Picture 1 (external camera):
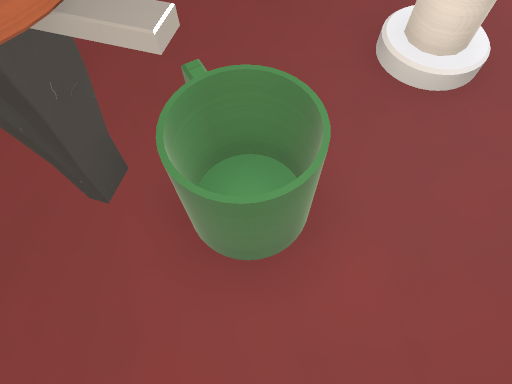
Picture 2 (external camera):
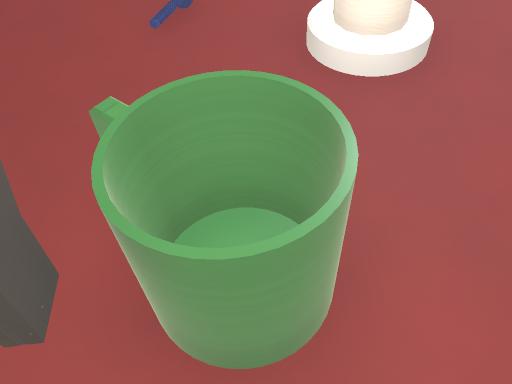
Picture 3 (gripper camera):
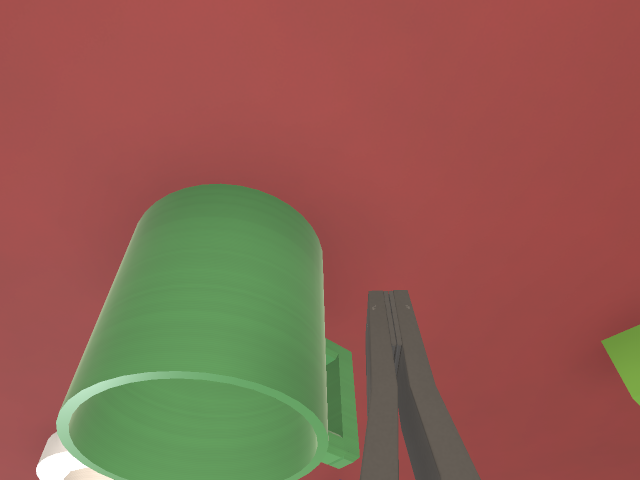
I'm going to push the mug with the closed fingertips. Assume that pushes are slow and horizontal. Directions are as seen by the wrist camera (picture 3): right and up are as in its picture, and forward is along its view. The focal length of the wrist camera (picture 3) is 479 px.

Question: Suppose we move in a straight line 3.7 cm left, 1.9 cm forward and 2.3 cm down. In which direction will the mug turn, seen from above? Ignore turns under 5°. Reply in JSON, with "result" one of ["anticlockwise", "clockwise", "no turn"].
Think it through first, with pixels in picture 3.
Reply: The push goes from [385, 315] to [264, 374].
In picture 3, it goes mostly left.
The center of mass is at [230, 328]. Projected to the push's height, it's at [220, 398].
The push's line passes through the center of mass.
Pushing left, through the center of mass, slides it with almost no turn.
Answer: {"result": "no turn"}

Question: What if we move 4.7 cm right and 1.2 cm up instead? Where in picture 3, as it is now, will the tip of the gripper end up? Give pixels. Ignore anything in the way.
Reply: [547, 273]

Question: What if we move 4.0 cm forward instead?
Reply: [369, 298]

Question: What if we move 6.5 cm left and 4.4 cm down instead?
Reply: [161, 465]

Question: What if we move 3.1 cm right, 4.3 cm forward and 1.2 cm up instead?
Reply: [452, 266]
